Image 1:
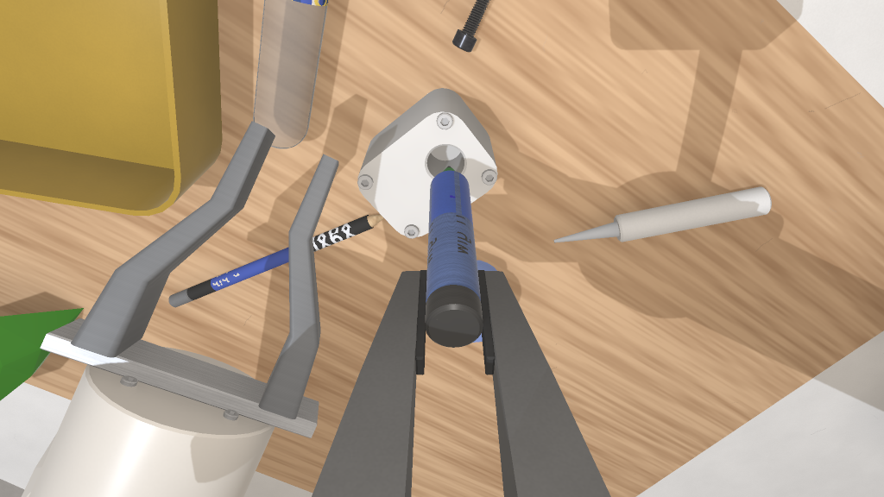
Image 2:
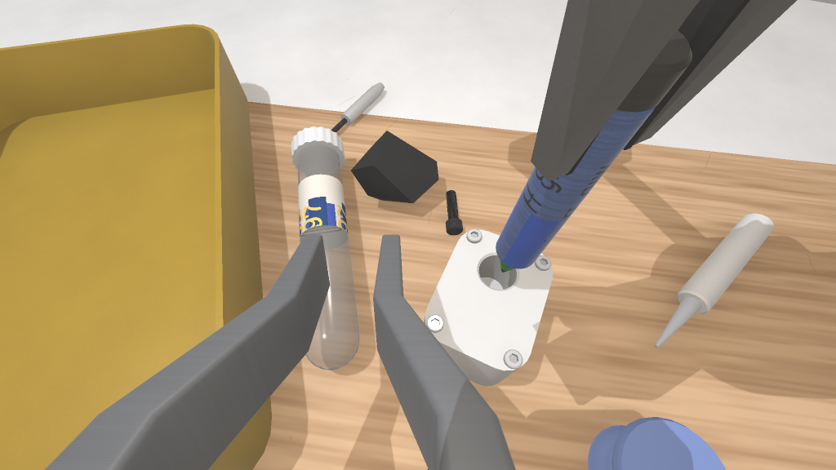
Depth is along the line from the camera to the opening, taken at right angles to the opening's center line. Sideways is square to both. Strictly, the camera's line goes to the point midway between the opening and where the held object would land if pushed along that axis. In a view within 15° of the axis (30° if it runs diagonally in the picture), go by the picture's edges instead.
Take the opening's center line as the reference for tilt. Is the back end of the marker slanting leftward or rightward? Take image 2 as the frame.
It slants rightward.
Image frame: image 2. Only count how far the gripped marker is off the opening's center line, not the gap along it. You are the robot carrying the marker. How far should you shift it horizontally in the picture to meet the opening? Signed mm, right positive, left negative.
-1.6 mm
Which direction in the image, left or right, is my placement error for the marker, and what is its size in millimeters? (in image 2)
Right, 1.6 mm
